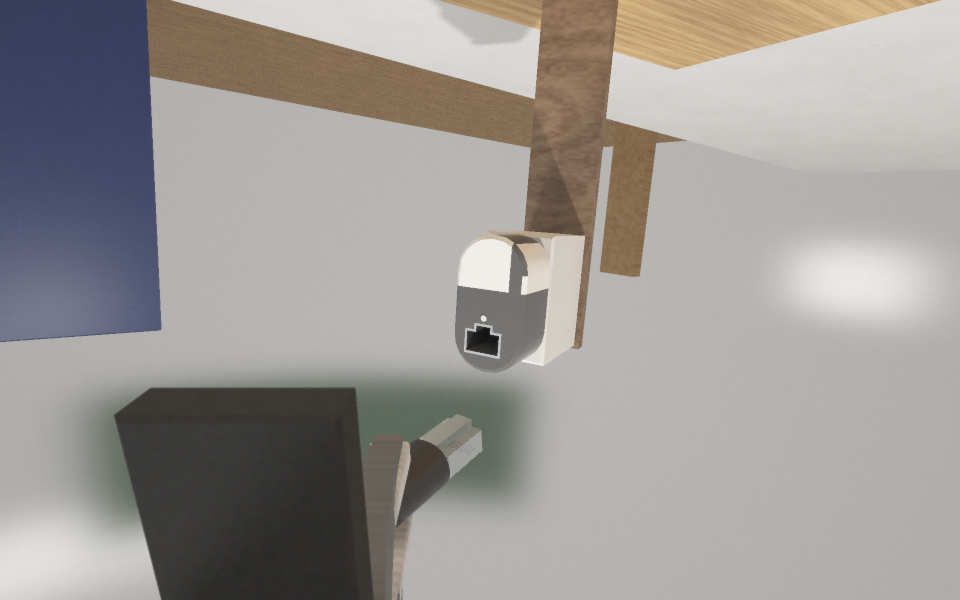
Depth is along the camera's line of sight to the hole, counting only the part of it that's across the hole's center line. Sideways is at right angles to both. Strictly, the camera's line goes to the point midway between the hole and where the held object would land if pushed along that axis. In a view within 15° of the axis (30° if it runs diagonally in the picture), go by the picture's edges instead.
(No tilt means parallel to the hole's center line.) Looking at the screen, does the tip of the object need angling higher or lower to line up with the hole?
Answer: Lower
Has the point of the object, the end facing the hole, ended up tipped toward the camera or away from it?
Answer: Toward the camera
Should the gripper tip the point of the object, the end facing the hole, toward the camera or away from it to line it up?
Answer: Away from it
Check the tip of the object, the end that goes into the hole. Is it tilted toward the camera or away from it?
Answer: Toward the camera
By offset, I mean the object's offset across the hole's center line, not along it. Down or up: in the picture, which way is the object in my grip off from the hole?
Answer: down
